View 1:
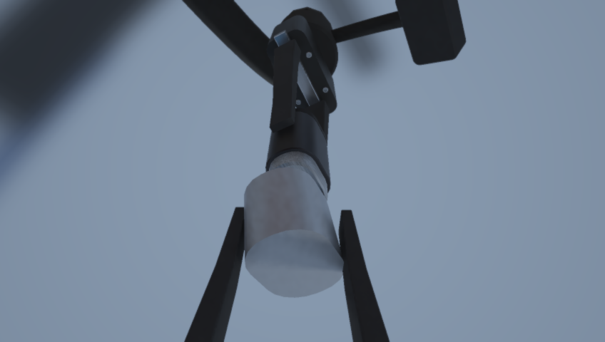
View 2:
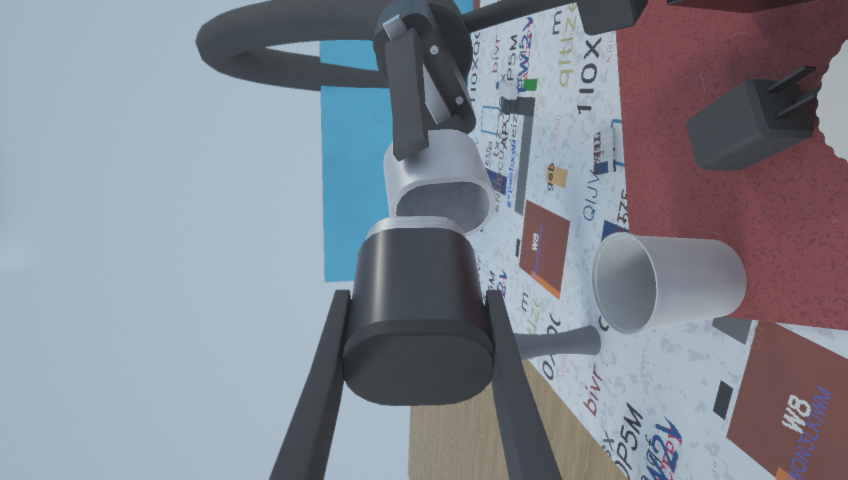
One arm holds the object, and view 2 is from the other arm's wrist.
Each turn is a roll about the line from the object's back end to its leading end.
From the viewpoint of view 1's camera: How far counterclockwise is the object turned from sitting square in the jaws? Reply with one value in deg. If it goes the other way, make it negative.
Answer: 27
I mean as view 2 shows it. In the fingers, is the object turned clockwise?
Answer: Yes
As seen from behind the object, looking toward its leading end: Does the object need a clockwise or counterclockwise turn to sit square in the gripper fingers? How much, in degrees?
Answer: Clockwise, 27°
